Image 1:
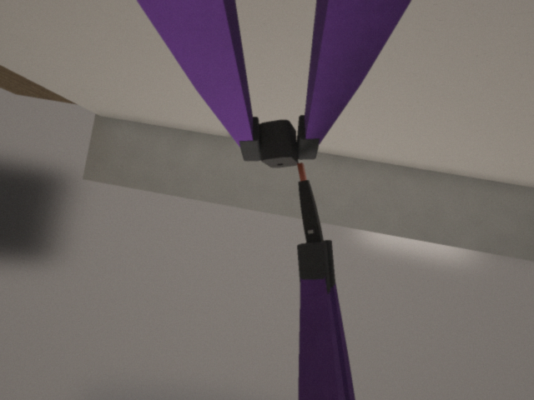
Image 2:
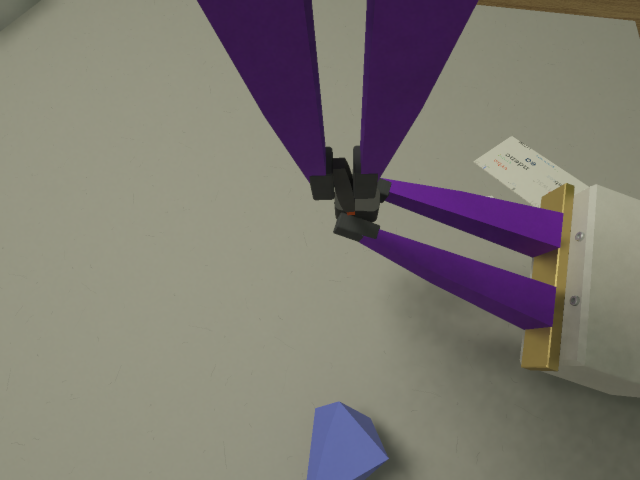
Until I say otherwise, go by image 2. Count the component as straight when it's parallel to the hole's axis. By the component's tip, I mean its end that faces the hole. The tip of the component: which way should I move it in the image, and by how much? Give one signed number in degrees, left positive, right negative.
4°

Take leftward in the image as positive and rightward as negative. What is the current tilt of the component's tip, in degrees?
-4°

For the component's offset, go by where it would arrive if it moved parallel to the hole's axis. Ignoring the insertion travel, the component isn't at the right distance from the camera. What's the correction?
Move it farther from the camera.

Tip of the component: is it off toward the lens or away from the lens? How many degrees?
Away from the lens, 5°

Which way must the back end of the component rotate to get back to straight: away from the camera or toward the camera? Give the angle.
Away from the camera, 5°
